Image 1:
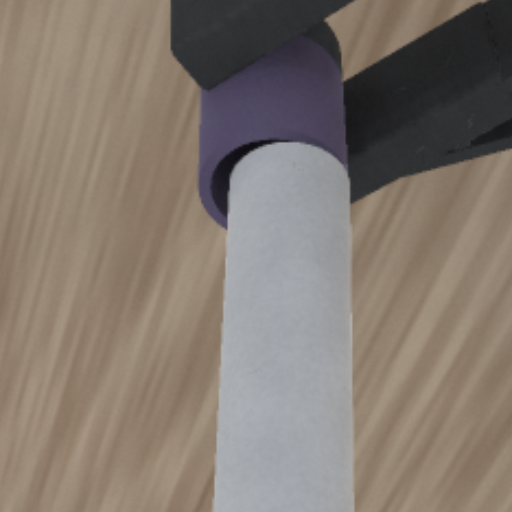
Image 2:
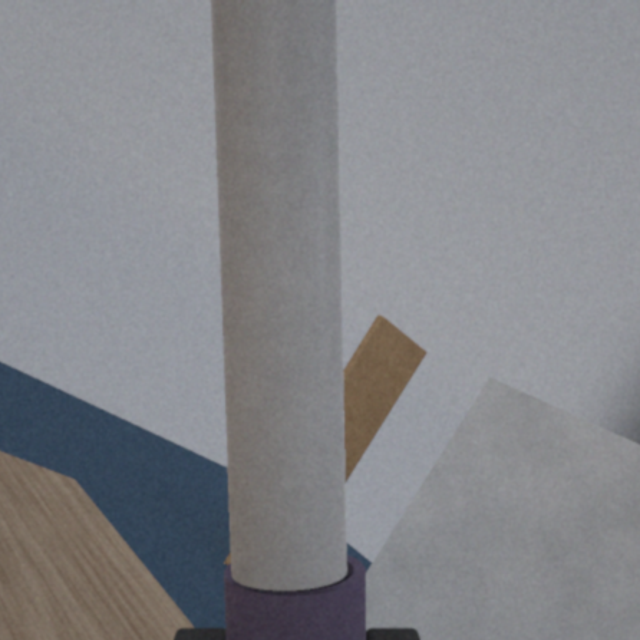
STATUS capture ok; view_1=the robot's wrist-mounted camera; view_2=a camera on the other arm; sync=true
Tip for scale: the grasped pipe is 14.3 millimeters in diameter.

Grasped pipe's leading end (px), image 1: (289, 187)
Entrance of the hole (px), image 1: (273, 188)
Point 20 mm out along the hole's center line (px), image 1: (275, 320)
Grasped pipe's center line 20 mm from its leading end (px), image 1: (287, 323)
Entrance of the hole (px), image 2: (294, 569)
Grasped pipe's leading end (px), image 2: (289, 571)
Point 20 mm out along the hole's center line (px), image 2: (291, 412)
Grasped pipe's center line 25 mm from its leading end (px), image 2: (283, 369)
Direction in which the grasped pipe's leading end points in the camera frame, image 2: [0.03, 0.99, 0.12]
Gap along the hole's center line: 0 mm
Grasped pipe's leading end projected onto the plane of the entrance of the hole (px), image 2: (289, 575)
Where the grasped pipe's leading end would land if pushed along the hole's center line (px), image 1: (289, 185)
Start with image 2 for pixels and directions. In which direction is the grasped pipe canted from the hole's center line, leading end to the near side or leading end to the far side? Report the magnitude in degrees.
2 degrees to the near side
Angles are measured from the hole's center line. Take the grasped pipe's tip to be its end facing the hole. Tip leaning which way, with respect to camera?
Toward the camera.
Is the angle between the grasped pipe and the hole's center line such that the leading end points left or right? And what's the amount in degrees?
0 degrees
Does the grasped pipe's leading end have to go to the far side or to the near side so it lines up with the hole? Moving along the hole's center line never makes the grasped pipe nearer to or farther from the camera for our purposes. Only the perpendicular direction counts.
Far side
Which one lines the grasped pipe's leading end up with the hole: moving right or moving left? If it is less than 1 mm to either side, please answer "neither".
neither
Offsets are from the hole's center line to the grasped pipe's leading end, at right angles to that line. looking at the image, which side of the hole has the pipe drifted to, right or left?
left
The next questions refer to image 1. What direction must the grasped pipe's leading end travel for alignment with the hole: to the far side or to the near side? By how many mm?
0 mm
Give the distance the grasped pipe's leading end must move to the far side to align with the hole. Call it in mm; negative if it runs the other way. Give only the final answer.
0
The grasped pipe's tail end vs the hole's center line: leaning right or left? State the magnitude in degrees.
2 degrees left
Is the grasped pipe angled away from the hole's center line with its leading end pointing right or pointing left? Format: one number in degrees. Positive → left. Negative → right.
-2
